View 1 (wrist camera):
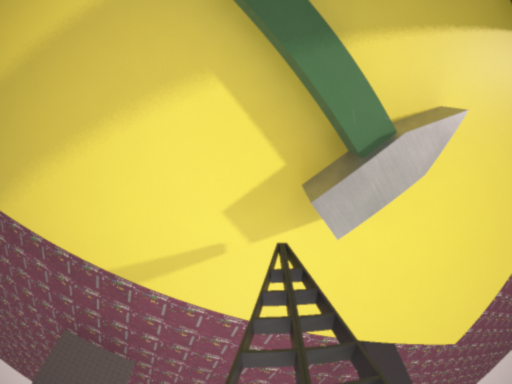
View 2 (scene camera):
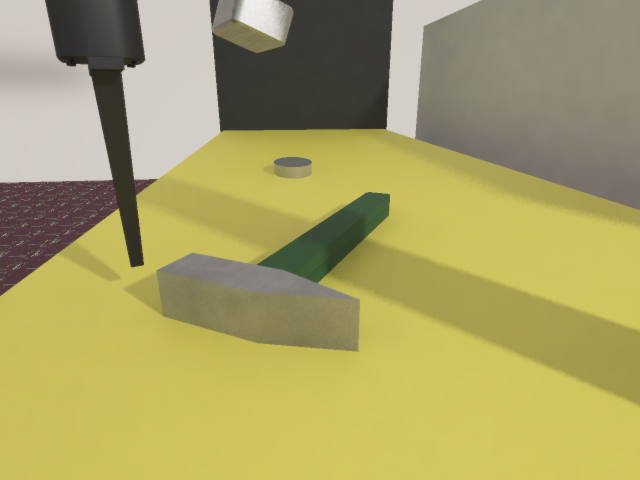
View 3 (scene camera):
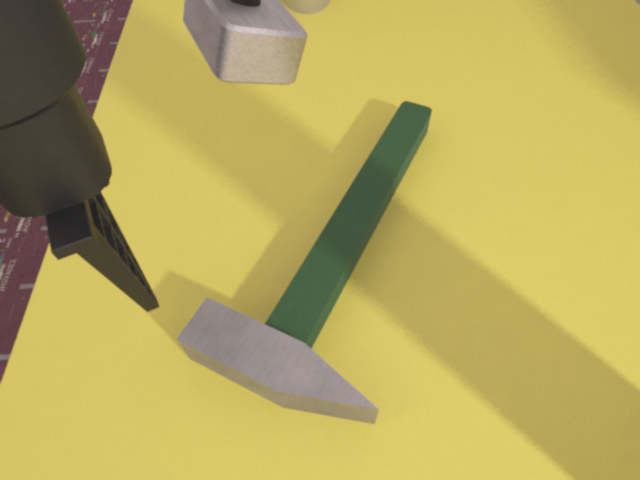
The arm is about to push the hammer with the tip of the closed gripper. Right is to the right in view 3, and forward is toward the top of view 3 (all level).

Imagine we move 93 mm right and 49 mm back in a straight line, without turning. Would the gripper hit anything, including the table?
Yes
